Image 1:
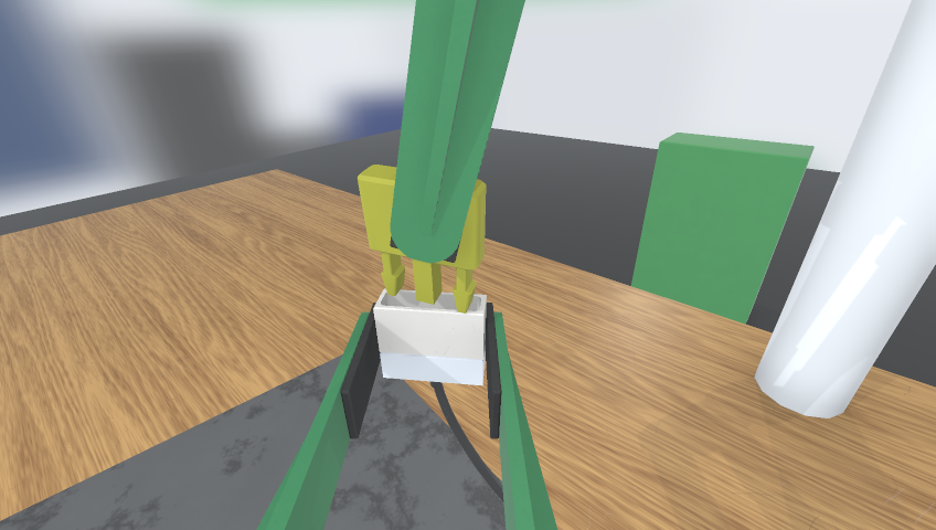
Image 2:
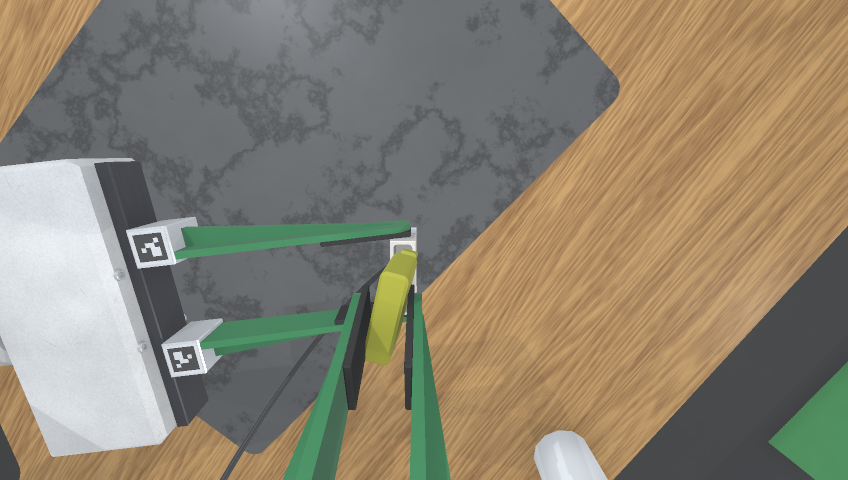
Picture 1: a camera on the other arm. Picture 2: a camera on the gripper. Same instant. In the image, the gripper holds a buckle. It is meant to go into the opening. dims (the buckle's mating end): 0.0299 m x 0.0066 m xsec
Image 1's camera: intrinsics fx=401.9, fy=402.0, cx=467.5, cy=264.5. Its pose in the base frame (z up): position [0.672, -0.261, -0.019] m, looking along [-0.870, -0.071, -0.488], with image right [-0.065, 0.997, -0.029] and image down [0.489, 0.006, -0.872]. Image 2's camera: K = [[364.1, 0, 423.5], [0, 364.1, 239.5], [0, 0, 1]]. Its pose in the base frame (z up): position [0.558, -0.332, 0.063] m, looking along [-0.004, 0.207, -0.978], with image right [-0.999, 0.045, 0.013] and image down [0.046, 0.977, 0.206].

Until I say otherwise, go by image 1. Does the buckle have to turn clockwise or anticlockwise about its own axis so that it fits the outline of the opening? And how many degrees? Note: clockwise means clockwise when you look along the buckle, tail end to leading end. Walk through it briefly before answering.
Across its leading end, its midline runs from [391, 288] to [469, 306]
Matched to the opening, that would run from [388, 294] to [471, 300]
So it's rolled about 13° clockwise
Answer: Anticlockwise, 13 degrees
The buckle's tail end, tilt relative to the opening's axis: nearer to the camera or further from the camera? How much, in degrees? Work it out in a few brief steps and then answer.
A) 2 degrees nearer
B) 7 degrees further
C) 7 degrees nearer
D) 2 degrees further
If it were straight, the buckle would be seen about 56° from end-on
It's seen about 49° from end-on
Its tail end leans 56 - 49 = 7° nearer to the camera, so its leading end points further from the camera
Answer: C
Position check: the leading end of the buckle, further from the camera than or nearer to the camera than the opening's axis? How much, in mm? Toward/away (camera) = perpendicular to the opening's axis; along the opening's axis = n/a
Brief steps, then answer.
Image 1: leading end at [429, 297], opening at [431, 300]
Image 2: leading end at [404, 278], opening at [403, 279]
Let g be the gap along the axis, d the offset away from image 1's camera, and s the offset to the right in image 1
s ≈ -0.5 mm
In image 1 it looks 1.2 mm out along the axis: 0.82 g + 0.57 d = 1.2
In image 2 it looks 0.3 mm across the axis (right is positive): 0.93 d + 0.36 s = 0.3
Solving: g = 1.1 mm, d = 0.5 mm
Answer: Further, 0.5 mm
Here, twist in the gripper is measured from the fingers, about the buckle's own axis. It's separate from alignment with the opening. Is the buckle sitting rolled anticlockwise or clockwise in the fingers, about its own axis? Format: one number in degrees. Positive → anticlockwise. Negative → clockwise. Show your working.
Across its leading end, its midline runs from [391, 288] to [469, 306]
Square in the fingers, that would run from [388, 294] to [471, 300]
So it's rolled about 13° clockwise
Answer: -13
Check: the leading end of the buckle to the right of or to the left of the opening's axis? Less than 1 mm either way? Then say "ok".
ok
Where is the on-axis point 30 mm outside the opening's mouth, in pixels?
[426, 212]
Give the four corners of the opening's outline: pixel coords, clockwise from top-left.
[386, 290], [481, 296], [479, 311], [379, 305]
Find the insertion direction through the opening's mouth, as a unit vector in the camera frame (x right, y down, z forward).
[0.00, 0.87, 0.49]
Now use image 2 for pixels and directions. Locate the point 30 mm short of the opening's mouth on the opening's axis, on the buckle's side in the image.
[399, 307]
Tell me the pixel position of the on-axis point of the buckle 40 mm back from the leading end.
[384, 320]
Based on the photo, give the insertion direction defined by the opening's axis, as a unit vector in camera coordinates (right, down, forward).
[-0.01, -0.23, 0.97]
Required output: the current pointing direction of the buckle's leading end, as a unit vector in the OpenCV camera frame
[0.11, -0.24, 0.96]
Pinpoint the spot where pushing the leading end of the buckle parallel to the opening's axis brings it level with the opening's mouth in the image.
[404, 277]
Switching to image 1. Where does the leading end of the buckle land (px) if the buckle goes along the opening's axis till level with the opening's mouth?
[429, 299]
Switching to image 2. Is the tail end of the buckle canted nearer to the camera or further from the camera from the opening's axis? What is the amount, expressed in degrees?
Further, 2 degrees
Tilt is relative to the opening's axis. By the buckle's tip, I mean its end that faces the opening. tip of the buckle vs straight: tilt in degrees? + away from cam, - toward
-2°
